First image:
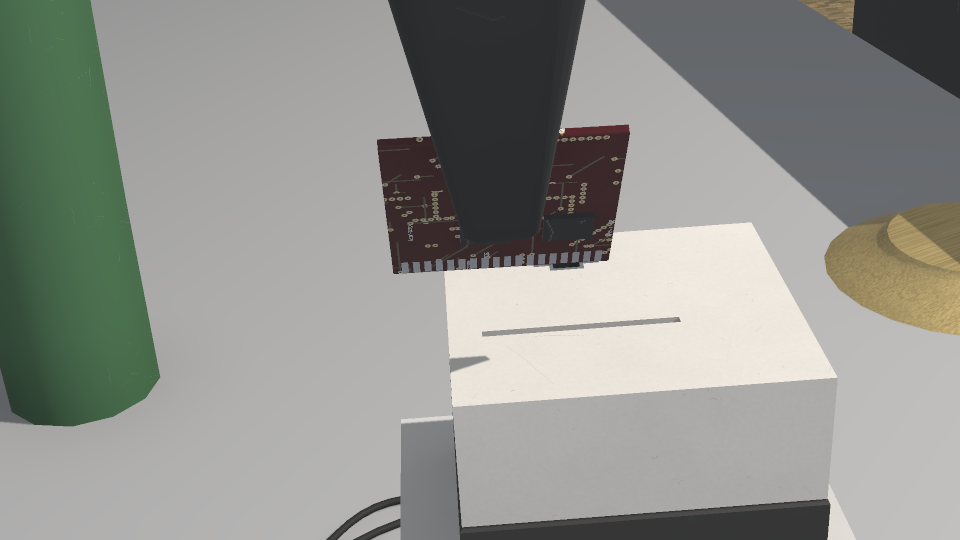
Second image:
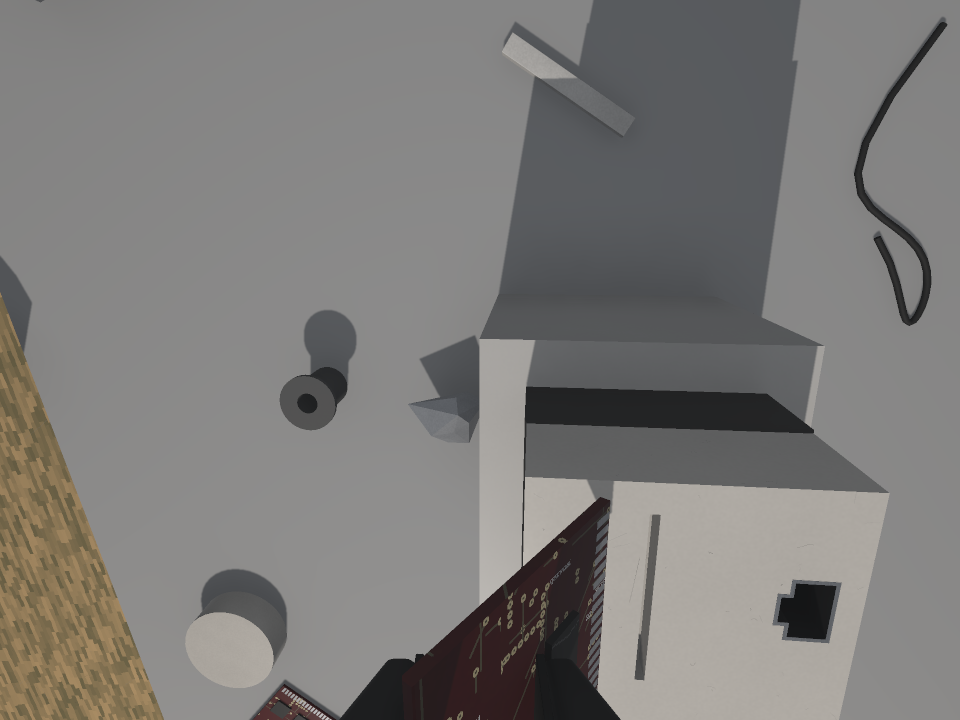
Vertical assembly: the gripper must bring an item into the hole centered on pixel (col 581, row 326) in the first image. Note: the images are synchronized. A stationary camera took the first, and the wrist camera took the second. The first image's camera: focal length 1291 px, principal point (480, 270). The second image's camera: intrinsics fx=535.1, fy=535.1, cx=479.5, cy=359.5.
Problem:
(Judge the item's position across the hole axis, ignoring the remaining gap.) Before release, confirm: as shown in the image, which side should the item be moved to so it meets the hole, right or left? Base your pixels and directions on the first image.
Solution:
Right

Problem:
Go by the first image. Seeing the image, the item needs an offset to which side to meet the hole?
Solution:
The right

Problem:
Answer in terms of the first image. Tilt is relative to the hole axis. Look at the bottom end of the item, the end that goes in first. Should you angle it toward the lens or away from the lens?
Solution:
toward

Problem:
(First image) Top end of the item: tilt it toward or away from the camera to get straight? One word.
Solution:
away

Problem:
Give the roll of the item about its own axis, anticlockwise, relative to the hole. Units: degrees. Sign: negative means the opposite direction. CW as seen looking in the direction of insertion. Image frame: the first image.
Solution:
0

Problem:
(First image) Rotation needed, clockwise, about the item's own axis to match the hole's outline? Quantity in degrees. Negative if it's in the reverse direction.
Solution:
0

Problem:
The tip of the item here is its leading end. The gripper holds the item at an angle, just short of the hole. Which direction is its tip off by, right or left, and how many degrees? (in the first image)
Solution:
Left, 3 degrees

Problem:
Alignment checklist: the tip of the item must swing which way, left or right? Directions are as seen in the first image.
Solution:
right

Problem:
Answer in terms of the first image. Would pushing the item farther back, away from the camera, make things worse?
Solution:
No

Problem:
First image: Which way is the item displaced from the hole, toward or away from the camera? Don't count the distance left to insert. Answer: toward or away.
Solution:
toward
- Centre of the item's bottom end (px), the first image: (500, 263)
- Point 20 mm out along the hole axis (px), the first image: (579, 234)
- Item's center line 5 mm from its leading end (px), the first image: (501, 249)
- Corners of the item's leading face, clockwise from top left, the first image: (393, 266), (607, 253), (608, 261), (393, 274)
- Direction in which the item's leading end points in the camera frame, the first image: [0.00, 0.49, 0.87]
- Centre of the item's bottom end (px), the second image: (598, 608)
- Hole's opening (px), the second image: (646, 601)
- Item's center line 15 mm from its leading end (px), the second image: (546, 672)
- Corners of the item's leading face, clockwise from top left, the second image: (600, 496), (611, 500), (596, 708), (587, 702)
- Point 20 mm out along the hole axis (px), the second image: (672, 687)
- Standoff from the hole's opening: 21.6 mm
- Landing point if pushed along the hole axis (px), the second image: (585, 528)
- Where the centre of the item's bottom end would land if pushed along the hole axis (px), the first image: (506, 367)
